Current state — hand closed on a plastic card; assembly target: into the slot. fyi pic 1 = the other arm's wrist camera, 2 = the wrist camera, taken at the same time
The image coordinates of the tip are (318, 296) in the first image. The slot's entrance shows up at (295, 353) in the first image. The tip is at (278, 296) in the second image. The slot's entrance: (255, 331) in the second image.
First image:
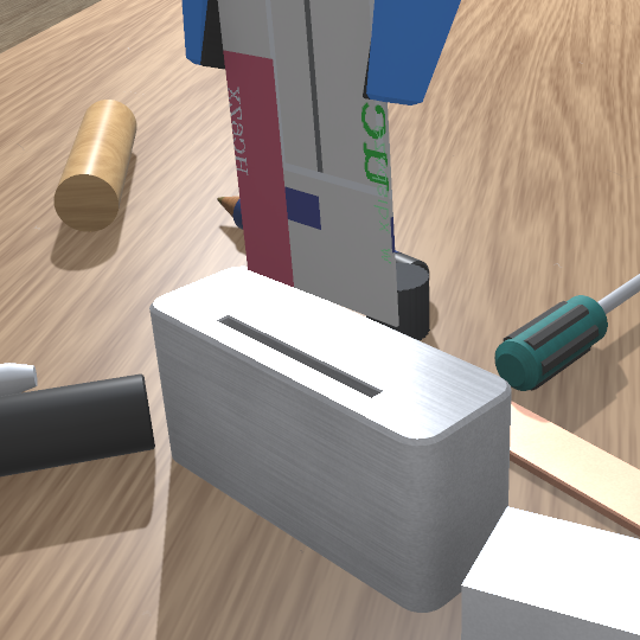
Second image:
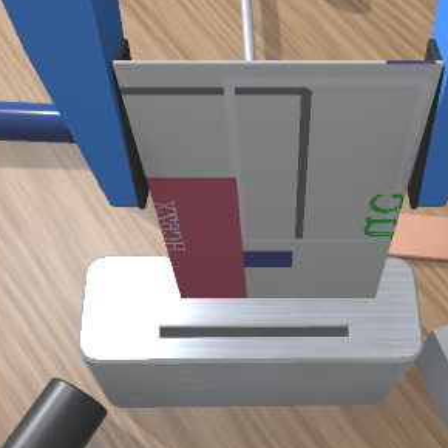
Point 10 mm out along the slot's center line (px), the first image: (292, 317)
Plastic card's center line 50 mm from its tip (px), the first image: (301, 87)
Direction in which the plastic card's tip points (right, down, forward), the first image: [0.03, 0.91, 0.41]
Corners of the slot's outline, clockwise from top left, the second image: (160, 326), (348, 326), (349, 335), (160, 336)
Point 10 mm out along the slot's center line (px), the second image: (257, 318)
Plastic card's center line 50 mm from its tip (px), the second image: (278, 191)
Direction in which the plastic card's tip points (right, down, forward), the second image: [0.00, 0.45, 0.89]
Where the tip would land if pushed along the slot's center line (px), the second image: (274, 319)
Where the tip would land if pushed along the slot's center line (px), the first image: (322, 355)
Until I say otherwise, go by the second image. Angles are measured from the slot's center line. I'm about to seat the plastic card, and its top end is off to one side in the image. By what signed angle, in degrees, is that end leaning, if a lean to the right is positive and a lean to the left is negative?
-4°
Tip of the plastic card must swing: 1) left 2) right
1
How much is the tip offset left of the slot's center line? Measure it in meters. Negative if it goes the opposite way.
-0.005
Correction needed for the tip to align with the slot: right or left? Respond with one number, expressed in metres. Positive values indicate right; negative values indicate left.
-0.005
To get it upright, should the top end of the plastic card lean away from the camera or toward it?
toward
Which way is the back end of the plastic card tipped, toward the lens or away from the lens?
Away from the lens
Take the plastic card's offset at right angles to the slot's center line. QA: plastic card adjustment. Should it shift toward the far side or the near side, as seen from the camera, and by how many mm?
Near side, 5 mm
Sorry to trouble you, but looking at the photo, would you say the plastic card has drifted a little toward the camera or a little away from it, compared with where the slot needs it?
away
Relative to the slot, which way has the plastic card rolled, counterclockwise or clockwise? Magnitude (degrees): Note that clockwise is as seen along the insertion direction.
Clockwise, 2 deg
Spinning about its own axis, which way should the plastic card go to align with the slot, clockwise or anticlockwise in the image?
It should go anticlockwise.
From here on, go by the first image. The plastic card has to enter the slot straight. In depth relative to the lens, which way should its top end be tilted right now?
Toward the lens
